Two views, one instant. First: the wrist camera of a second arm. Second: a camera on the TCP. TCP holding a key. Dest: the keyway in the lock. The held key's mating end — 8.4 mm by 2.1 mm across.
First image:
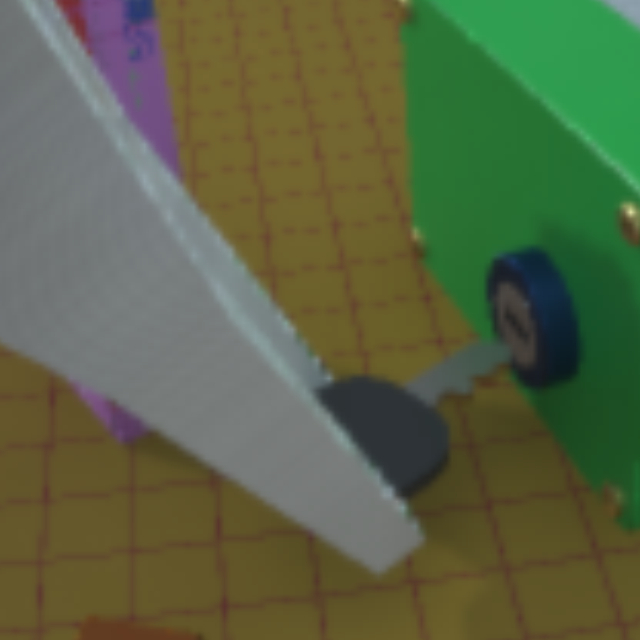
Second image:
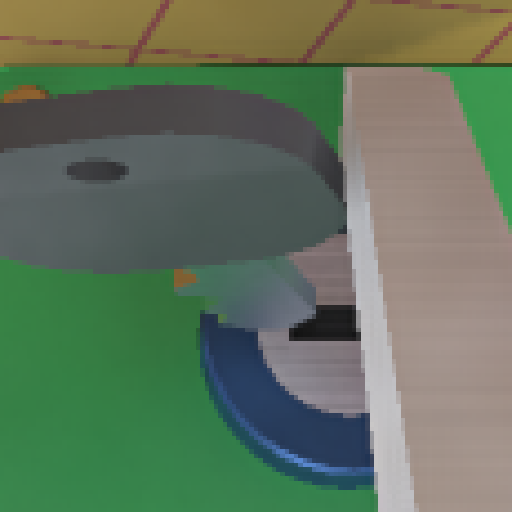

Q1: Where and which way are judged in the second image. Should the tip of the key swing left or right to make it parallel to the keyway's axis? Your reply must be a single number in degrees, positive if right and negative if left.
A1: -19

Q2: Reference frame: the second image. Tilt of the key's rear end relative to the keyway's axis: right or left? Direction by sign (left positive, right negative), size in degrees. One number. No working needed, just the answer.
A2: 19

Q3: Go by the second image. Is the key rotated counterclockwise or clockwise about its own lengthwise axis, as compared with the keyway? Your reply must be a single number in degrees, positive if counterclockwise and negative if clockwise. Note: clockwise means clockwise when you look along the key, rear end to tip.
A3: 0

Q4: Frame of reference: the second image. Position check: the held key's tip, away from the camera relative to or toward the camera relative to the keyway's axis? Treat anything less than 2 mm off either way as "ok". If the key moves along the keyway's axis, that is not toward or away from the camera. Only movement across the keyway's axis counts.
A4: Toward

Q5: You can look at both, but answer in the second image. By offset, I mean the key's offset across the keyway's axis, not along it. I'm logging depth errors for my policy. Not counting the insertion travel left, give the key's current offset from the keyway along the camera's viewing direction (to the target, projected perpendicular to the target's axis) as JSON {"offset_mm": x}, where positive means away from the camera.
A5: {"offset_mm": -2.6}
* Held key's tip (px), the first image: (505, 349)
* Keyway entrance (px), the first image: (515, 324)
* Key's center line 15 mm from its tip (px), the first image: (436, 394)
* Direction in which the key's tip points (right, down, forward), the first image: [0.80, -0.43, 0.41]
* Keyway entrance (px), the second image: (346, 322)
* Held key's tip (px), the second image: (273, 316)
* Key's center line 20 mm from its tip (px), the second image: (193, 239)
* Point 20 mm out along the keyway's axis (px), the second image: (371, 248)
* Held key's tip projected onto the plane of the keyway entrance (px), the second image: (269, 332)
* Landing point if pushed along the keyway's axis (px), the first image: (532, 341)

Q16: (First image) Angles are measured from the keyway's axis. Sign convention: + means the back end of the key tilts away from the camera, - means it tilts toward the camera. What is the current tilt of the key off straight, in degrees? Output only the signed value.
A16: -14

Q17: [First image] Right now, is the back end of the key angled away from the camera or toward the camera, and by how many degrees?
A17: Toward the camera, 14 degrees
